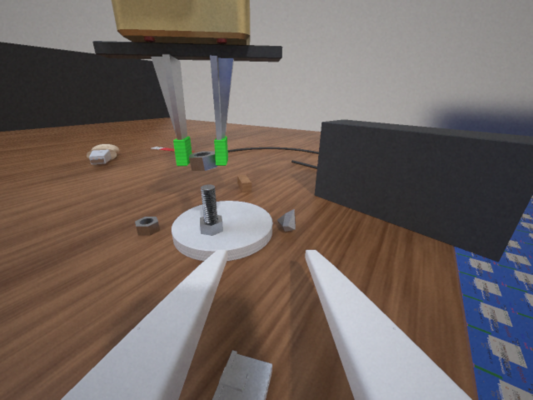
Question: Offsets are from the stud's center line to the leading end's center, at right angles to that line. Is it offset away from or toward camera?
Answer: Toward
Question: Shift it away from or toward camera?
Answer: Away
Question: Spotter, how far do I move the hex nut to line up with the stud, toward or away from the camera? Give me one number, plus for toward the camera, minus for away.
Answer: -3.6 mm
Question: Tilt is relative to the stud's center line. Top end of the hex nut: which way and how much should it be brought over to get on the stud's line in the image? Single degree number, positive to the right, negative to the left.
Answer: 5°
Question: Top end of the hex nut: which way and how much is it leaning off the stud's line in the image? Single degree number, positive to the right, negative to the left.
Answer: -5°
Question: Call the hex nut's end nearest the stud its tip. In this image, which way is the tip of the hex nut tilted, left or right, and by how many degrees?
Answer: Right, 5 degrees
